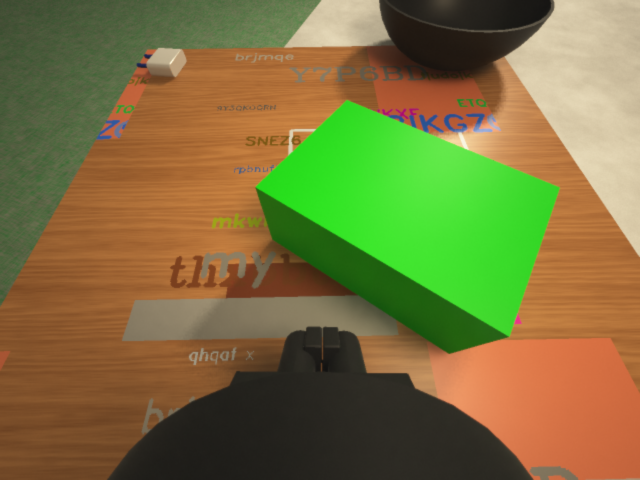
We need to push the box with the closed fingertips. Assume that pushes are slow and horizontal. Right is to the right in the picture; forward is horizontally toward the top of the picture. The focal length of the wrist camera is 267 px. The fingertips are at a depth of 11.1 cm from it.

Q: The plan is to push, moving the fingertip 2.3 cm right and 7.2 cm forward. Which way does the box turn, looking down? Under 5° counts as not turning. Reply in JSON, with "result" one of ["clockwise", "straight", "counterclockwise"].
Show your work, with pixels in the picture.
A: The push goes from (322, 348) to (363, 208).
In the picture, it goes mostly up.
The center of mass is at (394, 217). Projected to the push's height, it's at (403, 194).
The push's line passes left of the center of mass.
Pushing up, left of the center of mass, turns it clockwise.
Answer: {"result": "clockwise"}

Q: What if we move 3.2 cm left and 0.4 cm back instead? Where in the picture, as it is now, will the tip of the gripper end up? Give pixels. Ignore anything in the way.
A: (243, 359)
